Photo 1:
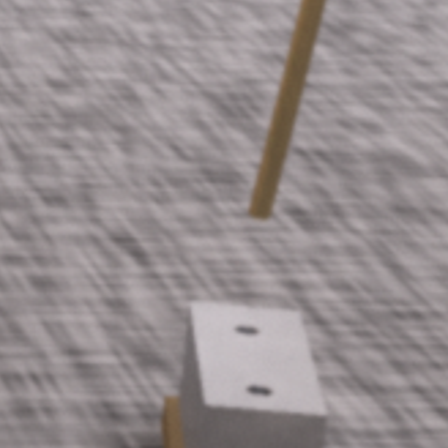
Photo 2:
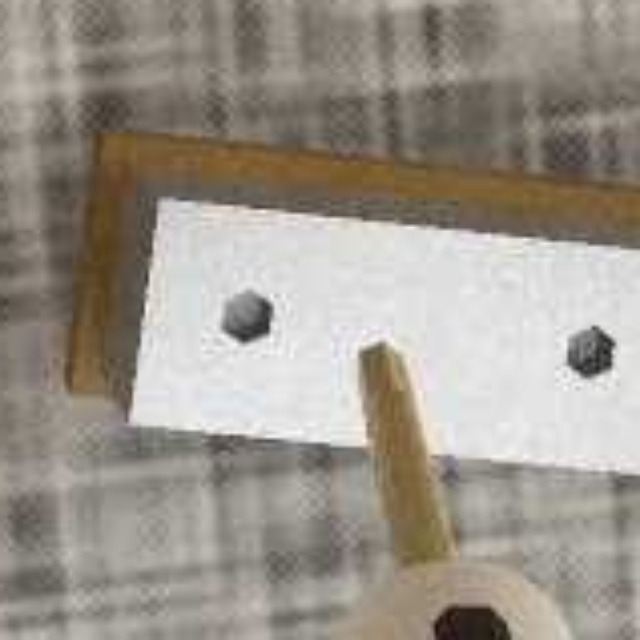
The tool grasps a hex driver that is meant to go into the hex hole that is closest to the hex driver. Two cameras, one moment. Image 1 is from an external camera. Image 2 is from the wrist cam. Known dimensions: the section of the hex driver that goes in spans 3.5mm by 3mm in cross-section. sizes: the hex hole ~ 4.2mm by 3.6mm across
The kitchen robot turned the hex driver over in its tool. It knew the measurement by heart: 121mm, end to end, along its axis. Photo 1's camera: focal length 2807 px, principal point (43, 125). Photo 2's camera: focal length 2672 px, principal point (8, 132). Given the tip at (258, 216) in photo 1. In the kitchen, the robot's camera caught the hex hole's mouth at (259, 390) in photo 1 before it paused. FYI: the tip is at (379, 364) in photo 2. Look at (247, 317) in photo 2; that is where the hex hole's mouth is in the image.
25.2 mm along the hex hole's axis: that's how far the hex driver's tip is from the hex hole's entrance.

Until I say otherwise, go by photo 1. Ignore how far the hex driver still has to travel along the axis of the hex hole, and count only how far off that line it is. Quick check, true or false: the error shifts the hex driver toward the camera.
False
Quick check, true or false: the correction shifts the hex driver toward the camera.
True
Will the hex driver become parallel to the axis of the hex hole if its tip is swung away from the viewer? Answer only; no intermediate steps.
No
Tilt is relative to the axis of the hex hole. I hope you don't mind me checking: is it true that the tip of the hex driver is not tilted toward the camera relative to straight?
Yes
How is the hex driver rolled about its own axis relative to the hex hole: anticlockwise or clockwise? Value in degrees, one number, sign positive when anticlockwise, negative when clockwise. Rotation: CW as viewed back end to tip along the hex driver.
1
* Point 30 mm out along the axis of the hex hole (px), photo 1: (283, 193)
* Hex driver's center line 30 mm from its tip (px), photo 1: (307, 27)
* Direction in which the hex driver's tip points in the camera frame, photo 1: [-0.20, 0.90, 0.39]
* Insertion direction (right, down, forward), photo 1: [-0.09, 0.96, 0.25]
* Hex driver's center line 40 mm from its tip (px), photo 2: (435, 604)
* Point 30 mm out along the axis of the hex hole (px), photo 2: (333, 415)
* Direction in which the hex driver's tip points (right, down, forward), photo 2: [0.06, -0.23, 0.97]
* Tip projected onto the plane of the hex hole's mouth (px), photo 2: (301, 288)
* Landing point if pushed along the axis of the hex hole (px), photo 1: (239, 380)
